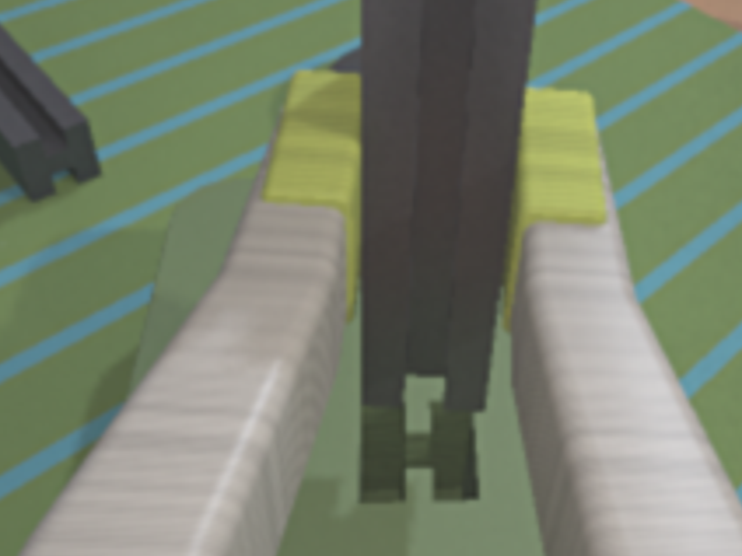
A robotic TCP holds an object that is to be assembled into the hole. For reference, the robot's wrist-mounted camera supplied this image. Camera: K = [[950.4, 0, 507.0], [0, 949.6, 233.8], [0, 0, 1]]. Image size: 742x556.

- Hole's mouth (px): (418, 449)
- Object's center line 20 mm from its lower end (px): (433, 247)
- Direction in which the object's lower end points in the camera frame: [-0.10, 0.77, 0.63]
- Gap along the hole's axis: 18.9 mm
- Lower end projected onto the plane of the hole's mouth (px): (420, 443)
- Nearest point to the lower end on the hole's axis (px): (423, 369)
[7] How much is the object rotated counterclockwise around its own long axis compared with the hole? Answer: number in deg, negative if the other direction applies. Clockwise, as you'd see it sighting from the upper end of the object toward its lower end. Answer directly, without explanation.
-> -4
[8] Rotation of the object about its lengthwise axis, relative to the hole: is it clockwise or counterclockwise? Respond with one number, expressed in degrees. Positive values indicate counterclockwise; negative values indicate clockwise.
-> -4
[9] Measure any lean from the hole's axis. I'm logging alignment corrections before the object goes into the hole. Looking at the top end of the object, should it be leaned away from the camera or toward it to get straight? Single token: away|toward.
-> toward
